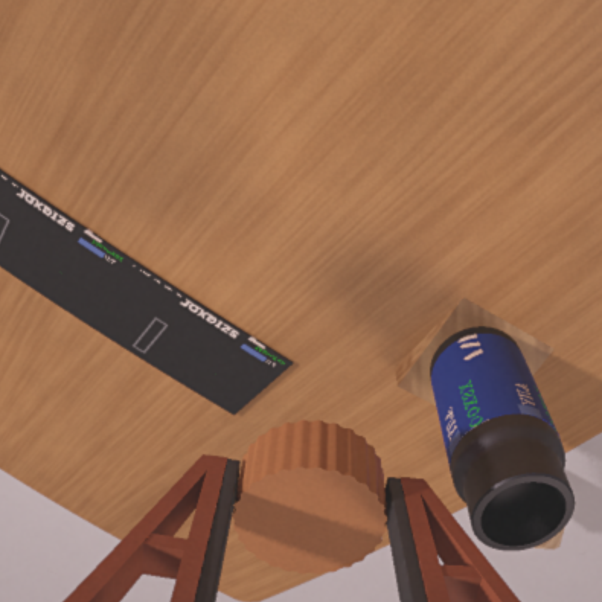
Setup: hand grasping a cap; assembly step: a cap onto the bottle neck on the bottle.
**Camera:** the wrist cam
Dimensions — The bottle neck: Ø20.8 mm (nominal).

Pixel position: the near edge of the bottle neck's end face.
(522, 477)

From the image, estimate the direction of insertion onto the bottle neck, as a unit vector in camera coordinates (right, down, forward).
[0.02, -0.37, 0.93]

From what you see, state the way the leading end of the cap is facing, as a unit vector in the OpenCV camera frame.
[0.03, -0.39, 0.92]

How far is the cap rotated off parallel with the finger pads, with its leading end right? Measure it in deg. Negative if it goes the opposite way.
0

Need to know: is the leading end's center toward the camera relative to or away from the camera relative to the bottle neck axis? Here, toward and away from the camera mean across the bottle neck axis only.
Toward

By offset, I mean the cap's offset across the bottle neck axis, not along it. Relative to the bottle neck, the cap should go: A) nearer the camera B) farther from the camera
B

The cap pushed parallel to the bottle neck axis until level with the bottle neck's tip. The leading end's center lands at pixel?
(312, 469)

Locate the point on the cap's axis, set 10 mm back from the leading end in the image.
(310, 515)

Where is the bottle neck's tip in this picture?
(523, 515)

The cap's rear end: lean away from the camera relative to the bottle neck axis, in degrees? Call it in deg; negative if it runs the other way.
+1

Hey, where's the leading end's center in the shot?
(311, 476)

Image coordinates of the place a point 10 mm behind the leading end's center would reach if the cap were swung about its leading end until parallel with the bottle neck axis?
(310, 514)

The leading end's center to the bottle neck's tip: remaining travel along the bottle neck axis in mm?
1.8 mm
